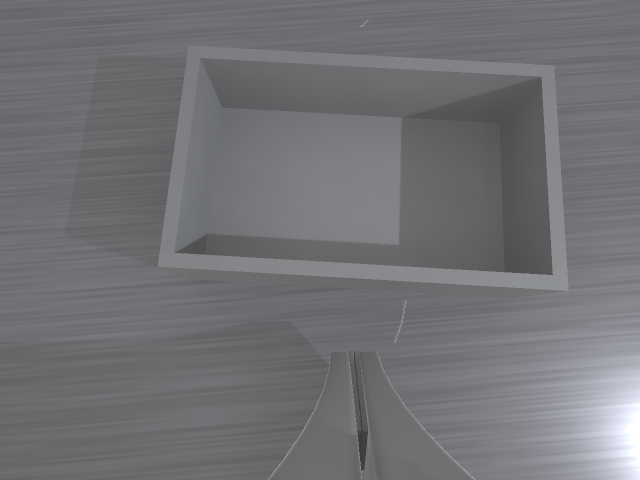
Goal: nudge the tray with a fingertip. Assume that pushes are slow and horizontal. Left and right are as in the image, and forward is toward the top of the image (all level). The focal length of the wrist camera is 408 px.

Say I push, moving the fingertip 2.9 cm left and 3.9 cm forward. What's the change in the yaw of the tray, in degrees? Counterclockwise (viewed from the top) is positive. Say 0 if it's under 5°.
-17

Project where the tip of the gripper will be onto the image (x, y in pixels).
(260, 241)
